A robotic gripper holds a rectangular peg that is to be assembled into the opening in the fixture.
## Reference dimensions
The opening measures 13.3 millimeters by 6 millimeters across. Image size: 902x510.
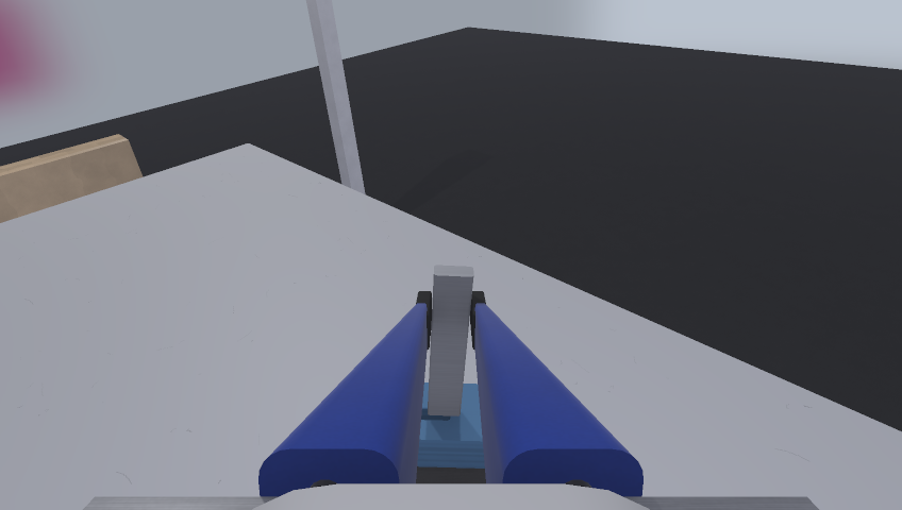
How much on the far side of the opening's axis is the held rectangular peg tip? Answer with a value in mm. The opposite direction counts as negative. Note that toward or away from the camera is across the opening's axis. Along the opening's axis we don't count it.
0.1
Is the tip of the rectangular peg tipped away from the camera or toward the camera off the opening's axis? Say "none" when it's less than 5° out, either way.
none
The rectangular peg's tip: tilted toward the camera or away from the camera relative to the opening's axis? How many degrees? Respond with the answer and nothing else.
Away, 3°
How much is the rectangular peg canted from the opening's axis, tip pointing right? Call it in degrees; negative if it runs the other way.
-3
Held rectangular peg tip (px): (443, 409)
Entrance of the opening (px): (433, 413)
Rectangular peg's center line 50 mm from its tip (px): (450, 314)
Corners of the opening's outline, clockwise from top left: (417, 407), (450, 408), (449, 420), (416, 419)
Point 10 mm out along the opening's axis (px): (433, 395)
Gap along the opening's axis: 2.1 mm
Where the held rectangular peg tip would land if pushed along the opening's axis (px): (443, 413)
